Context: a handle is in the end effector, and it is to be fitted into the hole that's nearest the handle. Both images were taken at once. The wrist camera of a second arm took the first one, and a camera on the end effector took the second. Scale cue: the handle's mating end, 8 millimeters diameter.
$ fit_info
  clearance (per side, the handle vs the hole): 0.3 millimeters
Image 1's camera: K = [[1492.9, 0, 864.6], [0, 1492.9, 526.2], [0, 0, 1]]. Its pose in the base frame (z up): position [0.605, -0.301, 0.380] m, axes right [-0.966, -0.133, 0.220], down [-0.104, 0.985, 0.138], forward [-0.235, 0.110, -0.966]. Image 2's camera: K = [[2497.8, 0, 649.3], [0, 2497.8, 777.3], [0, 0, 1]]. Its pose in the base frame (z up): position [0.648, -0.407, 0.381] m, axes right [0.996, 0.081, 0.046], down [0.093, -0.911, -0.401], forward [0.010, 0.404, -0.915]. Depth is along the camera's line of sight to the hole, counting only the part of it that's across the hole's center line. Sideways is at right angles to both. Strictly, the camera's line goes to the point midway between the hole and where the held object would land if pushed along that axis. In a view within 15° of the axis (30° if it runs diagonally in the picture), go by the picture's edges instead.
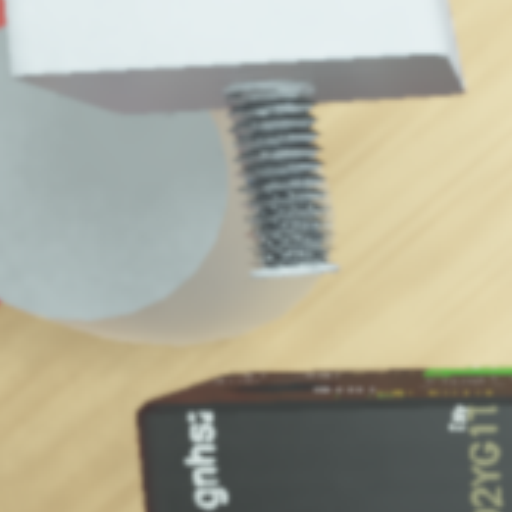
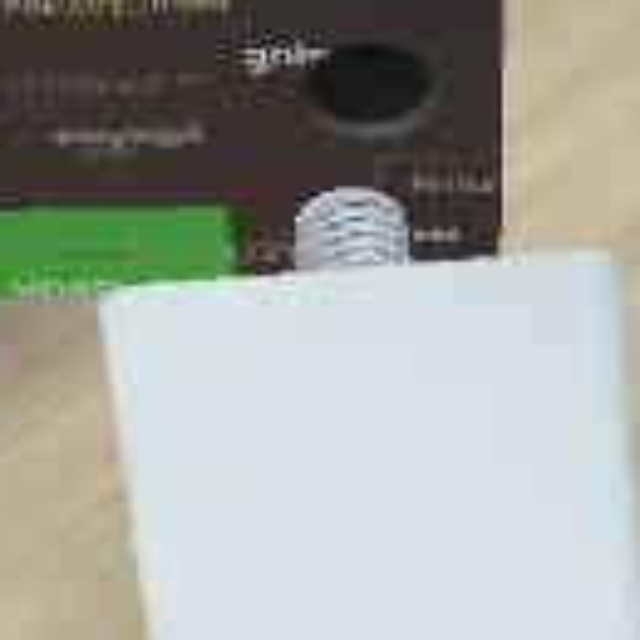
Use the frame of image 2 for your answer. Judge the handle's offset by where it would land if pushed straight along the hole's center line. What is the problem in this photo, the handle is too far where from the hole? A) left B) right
A
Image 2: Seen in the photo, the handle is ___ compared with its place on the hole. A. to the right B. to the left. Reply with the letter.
B
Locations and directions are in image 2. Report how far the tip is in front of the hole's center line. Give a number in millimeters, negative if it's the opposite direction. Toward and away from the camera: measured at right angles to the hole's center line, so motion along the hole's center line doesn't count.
-1.8
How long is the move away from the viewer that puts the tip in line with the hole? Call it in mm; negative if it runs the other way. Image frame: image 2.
-1.8
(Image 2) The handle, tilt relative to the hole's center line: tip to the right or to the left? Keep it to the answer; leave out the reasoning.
Left
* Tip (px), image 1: (296, 274)
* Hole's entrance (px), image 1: (281, 387)
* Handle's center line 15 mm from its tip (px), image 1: (270, 103)
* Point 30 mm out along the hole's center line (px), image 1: (255, 41)
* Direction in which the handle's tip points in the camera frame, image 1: [0.08, 0.98, 0.19]
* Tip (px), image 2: (349, 221)
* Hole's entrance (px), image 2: (368, 92)
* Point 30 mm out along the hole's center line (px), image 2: (378, 447)
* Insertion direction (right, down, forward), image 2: [-0.07, -0.90, 0.43]
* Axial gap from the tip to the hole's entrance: 10.0 mm
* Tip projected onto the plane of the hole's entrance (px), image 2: (346, 110)
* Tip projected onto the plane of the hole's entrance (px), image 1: (303, 385)
